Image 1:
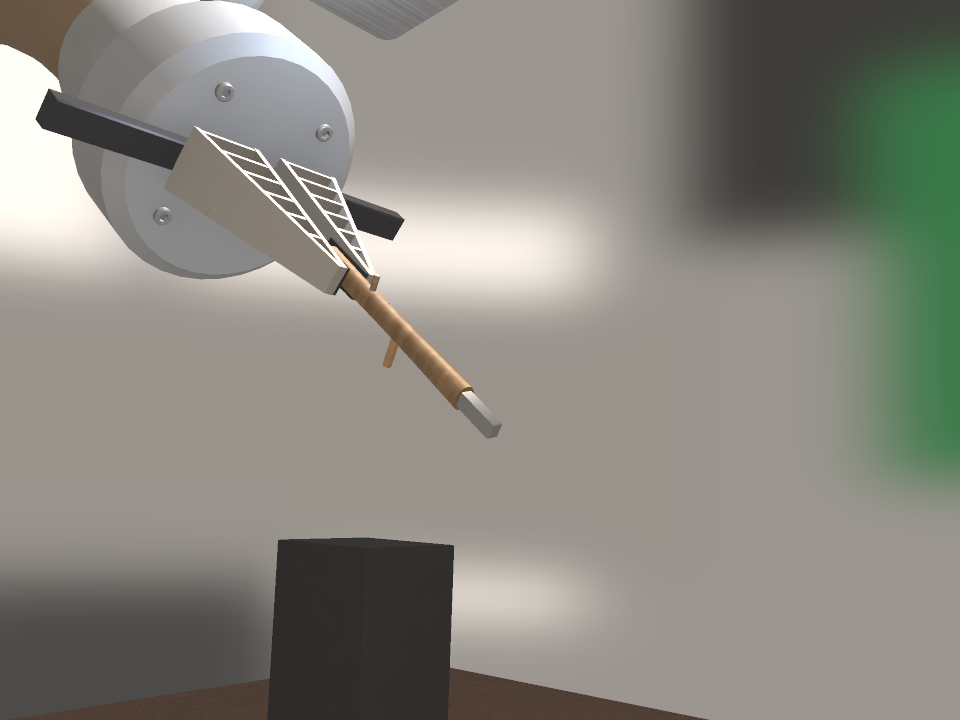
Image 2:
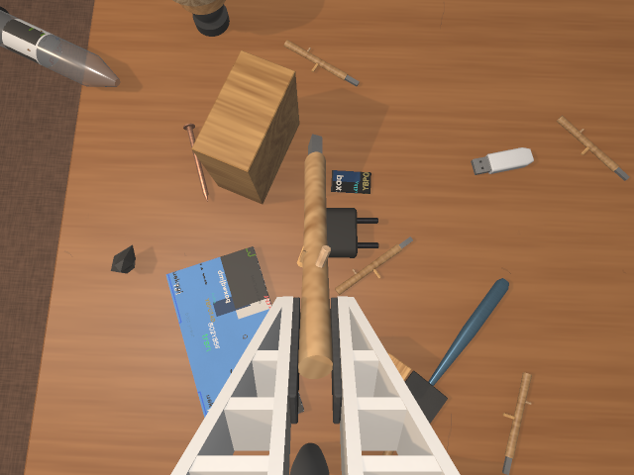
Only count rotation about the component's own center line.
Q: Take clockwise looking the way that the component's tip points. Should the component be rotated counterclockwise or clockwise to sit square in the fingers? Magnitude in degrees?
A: 17° counterclockwise

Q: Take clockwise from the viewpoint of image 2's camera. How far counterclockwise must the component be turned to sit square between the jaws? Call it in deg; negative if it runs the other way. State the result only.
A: 17

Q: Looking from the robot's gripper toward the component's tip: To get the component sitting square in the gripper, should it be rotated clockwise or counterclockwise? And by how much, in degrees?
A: 17° counterclockwise

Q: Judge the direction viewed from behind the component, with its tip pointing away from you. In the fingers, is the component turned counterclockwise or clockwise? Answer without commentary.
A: clockwise
